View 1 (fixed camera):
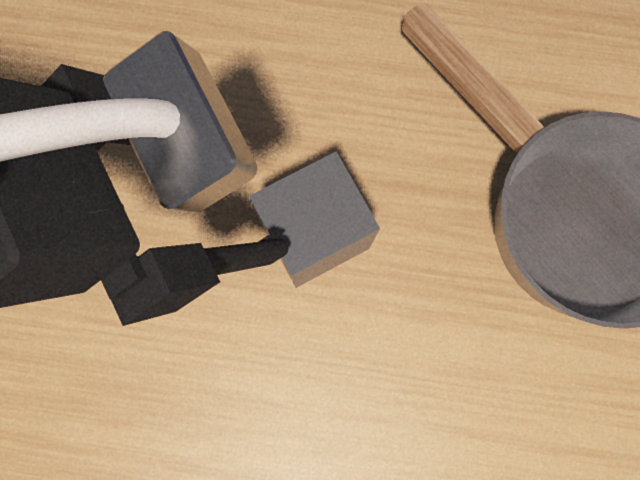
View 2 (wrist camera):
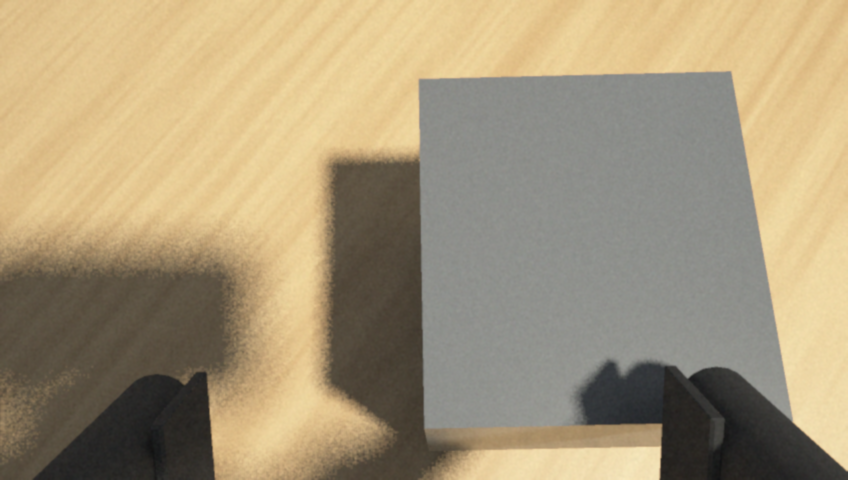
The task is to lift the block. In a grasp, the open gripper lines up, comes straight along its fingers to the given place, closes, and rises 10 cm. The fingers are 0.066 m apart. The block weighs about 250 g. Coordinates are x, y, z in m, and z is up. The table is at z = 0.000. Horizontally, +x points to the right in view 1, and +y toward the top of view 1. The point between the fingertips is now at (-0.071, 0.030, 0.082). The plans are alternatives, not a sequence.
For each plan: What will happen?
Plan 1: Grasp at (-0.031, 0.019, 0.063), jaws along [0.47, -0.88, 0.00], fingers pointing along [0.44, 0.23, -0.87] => It's held firmly, and lifts cleanly.
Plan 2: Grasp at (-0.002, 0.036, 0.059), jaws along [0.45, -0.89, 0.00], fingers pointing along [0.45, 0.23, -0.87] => It's held firmly, and lifts cleanly.
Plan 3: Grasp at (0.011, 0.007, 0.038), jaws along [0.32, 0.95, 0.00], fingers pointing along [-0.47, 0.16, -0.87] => It slips out as the fingers close.
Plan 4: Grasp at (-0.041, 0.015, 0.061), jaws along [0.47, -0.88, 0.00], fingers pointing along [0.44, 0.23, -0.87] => It's held firmly, and lifts cleanly.
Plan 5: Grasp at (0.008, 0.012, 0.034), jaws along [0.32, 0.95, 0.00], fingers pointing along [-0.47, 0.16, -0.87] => It slips out as the fingers close.
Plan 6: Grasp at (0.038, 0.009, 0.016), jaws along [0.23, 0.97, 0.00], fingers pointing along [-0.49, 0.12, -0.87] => The fingers miss it, and close on air.
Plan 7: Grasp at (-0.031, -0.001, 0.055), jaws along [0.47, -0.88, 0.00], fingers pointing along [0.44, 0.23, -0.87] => A finger hits the block on the way in.
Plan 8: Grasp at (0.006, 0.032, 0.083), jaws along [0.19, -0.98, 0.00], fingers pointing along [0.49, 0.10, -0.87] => The fingers miss it, and close on air.
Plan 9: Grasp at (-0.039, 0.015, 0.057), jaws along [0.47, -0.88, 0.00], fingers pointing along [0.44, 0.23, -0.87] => It's held firmly, and lifts cleanly.
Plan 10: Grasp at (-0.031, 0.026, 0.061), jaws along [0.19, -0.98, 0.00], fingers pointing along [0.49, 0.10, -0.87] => A finger hits the block on the way in.
